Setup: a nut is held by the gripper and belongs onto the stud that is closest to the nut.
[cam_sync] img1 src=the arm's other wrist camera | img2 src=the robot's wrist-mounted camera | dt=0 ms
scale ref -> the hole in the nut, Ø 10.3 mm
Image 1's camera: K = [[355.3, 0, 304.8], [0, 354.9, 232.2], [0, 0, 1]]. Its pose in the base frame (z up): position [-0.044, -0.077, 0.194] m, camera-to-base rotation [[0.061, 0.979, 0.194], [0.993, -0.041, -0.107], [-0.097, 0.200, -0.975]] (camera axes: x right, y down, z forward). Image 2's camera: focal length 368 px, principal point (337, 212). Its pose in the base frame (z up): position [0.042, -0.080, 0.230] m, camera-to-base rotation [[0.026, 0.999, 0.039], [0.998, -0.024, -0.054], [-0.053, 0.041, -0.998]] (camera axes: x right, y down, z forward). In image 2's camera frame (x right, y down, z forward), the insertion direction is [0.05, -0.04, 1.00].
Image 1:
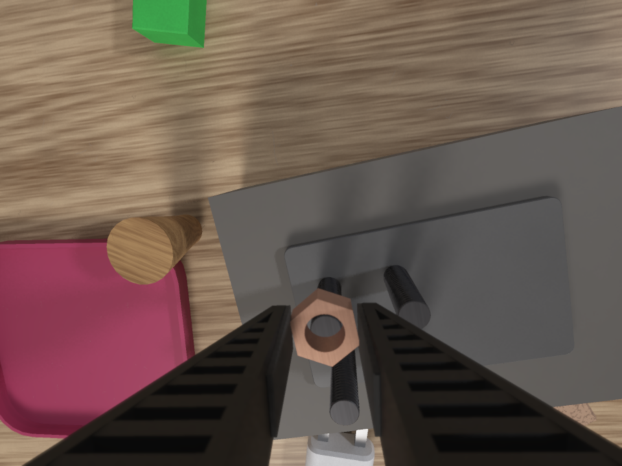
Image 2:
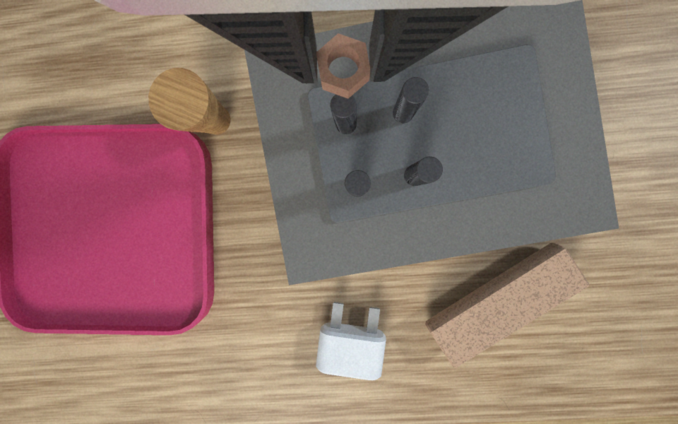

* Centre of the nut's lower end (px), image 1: (324, 319)
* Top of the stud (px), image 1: (325, 330)
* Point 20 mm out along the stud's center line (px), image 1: (322, 366)
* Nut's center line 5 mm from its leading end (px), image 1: (324, 327)
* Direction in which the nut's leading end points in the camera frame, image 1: [0.06, -0.17, 0.98]
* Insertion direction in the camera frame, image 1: [0.10, -0.20, 0.98]
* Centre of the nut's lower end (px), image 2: (343, 72)
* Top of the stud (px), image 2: (343, 104)
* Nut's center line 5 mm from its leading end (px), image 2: (343, 66)
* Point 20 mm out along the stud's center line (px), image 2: (340, 88)
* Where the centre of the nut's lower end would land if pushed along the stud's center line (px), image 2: (344, 81)
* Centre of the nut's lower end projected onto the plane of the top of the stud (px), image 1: (326, 304)

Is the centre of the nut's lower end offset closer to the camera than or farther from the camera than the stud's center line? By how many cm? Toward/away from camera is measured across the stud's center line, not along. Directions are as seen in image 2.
Farther, 0.83 cm

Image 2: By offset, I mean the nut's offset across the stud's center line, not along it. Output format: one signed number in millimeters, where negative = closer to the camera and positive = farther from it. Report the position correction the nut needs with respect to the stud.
-8.3

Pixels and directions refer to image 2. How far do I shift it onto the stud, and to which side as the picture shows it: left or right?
1.4 mm to the left

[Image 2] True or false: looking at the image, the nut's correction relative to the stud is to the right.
False
